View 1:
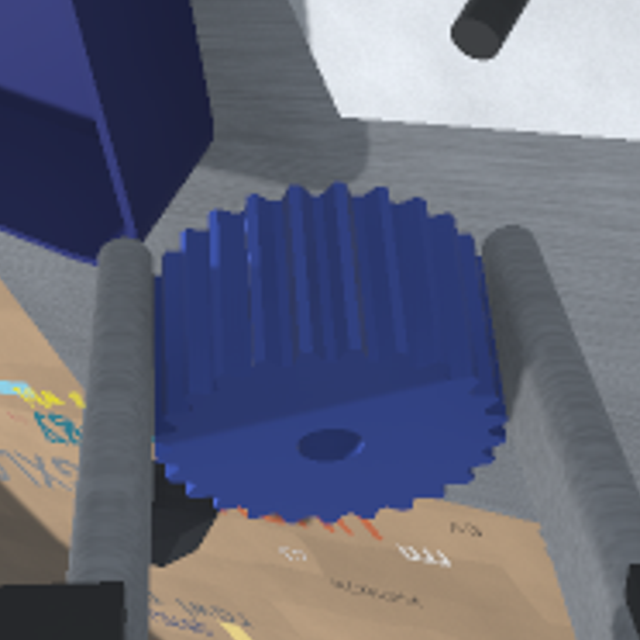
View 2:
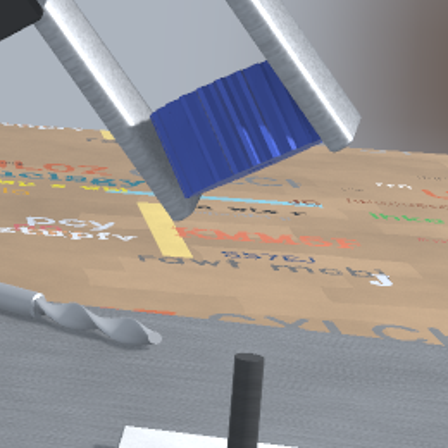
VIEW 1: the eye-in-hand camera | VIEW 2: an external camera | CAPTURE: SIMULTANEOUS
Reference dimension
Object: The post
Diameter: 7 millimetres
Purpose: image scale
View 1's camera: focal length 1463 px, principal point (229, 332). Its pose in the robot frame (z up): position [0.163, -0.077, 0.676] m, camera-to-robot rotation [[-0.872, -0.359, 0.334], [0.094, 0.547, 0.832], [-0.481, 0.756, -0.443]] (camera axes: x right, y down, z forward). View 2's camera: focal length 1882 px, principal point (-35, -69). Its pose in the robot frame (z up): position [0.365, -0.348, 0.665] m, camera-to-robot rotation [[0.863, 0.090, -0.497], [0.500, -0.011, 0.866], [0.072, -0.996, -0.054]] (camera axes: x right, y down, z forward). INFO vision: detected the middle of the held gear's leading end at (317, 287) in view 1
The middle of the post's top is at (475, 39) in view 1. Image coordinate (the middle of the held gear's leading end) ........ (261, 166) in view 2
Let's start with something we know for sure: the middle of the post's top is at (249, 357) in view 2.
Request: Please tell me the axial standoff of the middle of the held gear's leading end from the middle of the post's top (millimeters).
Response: 45.3
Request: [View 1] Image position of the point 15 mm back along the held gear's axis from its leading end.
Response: (326, 399)
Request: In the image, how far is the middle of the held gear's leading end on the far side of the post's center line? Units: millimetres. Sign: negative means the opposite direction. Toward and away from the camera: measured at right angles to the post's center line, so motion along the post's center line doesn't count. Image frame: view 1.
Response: -2.3
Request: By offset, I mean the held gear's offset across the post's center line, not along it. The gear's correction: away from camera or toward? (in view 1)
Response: Away from the camera.
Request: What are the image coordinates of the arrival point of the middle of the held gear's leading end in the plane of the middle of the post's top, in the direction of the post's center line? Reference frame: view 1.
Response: (476, 26)
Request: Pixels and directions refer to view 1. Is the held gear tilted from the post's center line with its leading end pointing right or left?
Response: left
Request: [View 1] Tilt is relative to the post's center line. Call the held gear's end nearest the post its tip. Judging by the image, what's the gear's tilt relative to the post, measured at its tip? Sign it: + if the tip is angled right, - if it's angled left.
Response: -28.9°
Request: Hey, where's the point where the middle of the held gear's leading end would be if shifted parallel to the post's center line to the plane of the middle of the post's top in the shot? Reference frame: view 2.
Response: (245, 359)
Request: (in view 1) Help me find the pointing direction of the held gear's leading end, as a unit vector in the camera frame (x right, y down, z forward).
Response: [-0.03, -0.83, 0.55]
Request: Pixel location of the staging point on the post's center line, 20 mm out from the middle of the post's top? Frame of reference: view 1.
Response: (409, 147)
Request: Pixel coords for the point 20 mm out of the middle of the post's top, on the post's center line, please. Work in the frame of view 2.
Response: (256, 272)
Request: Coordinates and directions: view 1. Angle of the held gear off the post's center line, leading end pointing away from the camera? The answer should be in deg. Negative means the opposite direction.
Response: 11.1
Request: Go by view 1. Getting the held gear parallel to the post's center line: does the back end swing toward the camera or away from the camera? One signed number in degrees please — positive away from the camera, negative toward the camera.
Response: 11.1
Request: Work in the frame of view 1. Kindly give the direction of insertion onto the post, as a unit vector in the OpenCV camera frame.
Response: [0.48, -0.76, 0.44]
